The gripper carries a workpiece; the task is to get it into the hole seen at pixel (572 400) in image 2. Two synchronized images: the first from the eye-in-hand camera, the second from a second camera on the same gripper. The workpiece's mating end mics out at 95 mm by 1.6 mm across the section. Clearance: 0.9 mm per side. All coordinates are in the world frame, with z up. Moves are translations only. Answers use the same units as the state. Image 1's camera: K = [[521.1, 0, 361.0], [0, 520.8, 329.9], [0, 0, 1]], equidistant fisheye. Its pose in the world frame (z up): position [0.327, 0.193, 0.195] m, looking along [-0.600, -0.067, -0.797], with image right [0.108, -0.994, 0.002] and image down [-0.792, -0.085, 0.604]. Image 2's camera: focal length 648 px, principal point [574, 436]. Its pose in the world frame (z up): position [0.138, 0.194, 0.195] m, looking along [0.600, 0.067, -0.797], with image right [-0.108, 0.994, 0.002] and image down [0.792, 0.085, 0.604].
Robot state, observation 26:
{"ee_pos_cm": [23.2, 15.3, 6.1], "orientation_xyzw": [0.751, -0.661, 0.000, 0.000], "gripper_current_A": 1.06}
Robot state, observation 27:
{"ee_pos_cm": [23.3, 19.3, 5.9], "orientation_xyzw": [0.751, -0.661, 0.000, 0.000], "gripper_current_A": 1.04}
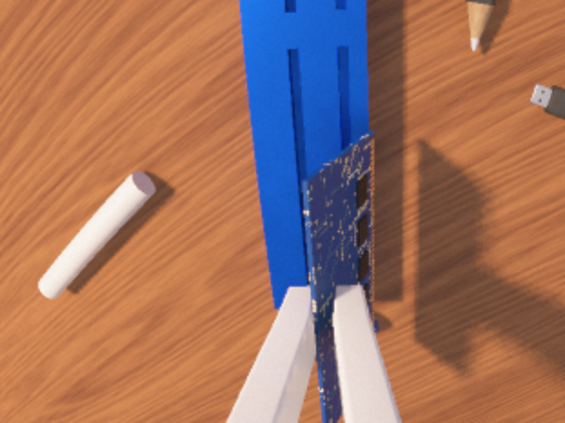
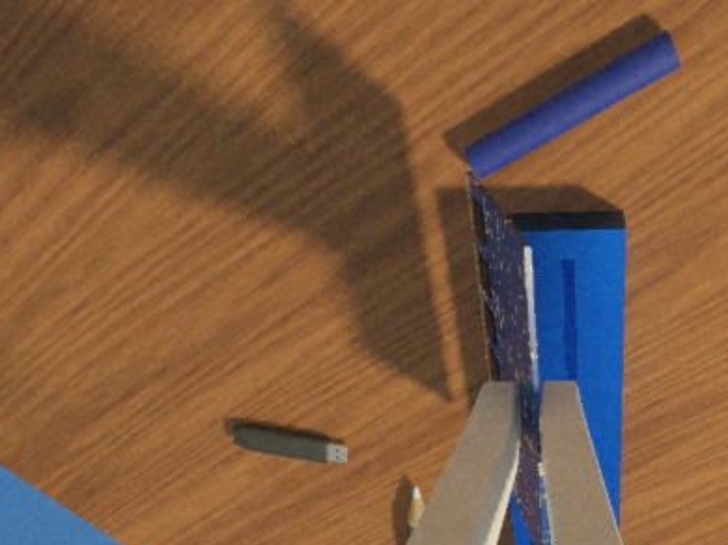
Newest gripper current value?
1.04 A
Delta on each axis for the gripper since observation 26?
[0.1, 4.0, -0.2]
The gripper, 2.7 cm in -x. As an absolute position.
[20.6, 19.3, 5.9]
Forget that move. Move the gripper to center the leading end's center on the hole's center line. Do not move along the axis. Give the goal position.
[25.7, 22.1, 5.9]
